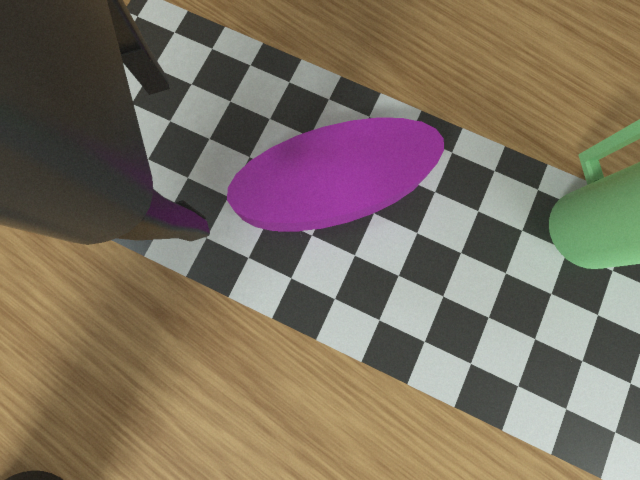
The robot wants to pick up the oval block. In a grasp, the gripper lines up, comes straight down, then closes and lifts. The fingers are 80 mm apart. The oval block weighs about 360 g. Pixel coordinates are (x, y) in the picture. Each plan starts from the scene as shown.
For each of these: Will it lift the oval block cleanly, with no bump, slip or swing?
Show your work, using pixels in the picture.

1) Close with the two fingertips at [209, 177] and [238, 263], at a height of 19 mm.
Way in: clear.
Between the pads: nothing. They close 4 mm to the side of it.
Answer: No

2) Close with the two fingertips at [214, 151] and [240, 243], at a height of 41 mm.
Way in: clear.
Between the pads: nothing. They close 5 mm short of it.
Answer: No
